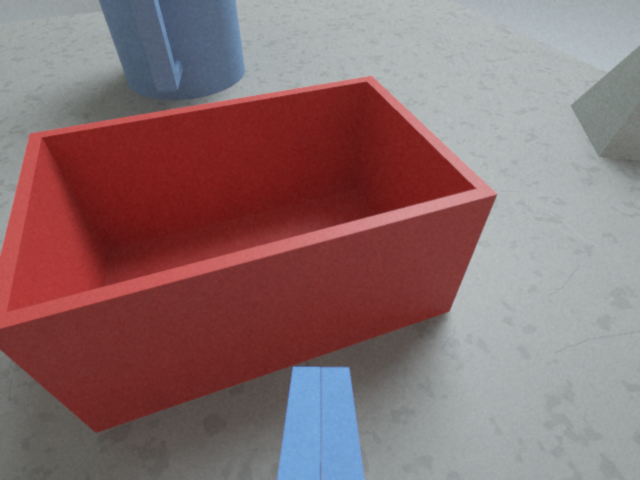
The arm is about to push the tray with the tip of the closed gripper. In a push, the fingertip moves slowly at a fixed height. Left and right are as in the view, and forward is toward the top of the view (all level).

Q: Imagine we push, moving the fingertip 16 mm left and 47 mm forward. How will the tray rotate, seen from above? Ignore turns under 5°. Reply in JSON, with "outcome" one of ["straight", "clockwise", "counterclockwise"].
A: {"outcome": "straight"}

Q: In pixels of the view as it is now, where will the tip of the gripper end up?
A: [266, 243]

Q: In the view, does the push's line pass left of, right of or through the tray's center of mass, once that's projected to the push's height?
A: Through it
